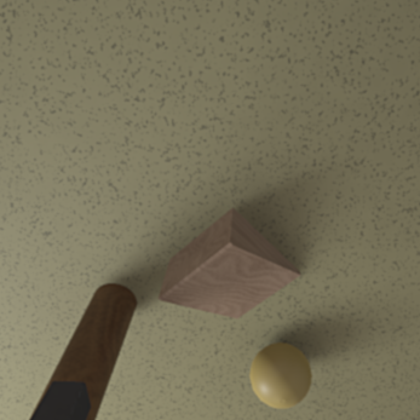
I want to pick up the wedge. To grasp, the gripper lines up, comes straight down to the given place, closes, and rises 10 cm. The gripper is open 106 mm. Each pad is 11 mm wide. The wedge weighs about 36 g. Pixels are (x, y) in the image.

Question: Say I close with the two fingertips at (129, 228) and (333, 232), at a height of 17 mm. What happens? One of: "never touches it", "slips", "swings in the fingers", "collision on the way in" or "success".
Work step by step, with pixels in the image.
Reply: Way in: clear.
The fingers overlap it by 19 mm from their tips.
They meet a corner or a slope.
That's too steep for friction to hold.
Answer: slips
